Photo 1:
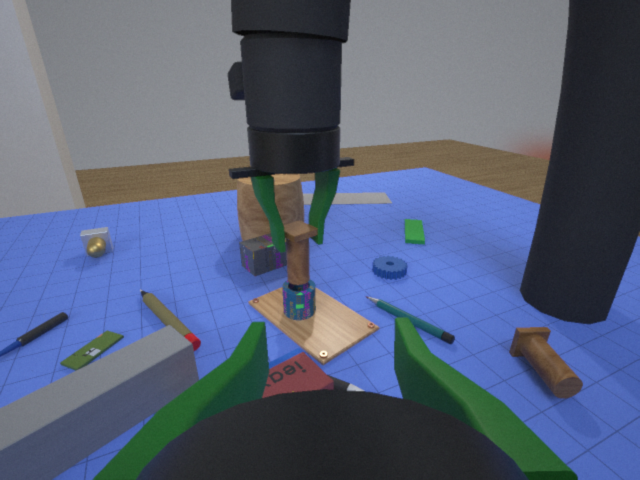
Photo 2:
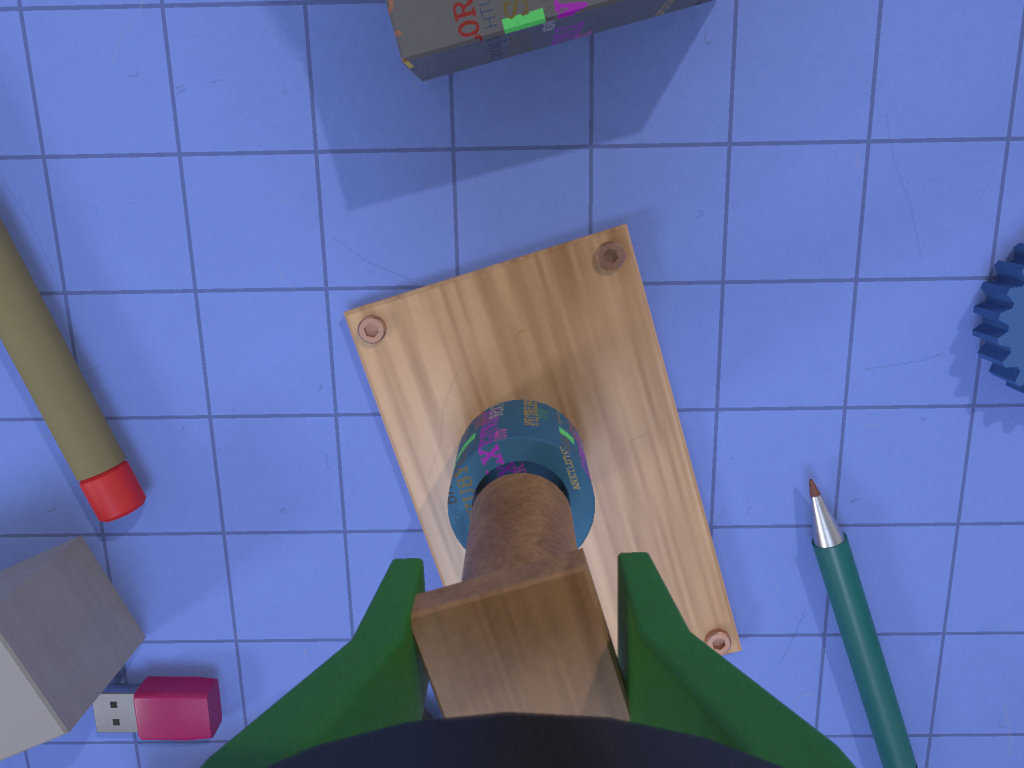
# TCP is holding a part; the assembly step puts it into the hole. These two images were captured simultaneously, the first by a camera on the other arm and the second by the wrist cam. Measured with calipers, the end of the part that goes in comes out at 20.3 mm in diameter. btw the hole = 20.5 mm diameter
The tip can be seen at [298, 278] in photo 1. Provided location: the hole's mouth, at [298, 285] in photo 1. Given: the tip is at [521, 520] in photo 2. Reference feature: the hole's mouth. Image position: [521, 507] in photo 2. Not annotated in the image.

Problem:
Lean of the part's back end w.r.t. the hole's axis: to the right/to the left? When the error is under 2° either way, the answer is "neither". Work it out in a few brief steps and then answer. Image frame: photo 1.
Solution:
Tip at [298, 278]
50 mm back along its center line: [297, 228]
If it were straight, that would be at [297, 228]
The difference has a component of 0.0 px to the right
At about 1.17 px/mm, that's 0.0 / 1.17 = 0.0 mm
Its back end leans asin(0.0 / 50) = 0° that way
Final answer: neither
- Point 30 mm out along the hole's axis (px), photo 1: [298, 256]
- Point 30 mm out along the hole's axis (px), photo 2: [521, 577]
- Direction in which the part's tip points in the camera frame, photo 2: [0.01, -0.25, 0.97]
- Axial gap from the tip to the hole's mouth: 6.8 mm
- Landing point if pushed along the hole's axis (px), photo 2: [521, 507]
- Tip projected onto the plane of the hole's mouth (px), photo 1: [298, 285]
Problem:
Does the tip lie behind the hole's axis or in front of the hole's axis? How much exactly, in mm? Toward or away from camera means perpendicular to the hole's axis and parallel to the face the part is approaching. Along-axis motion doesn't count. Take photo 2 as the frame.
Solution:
In front, 0.1 mm
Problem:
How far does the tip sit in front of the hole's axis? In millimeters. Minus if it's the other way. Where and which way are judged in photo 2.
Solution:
0.1
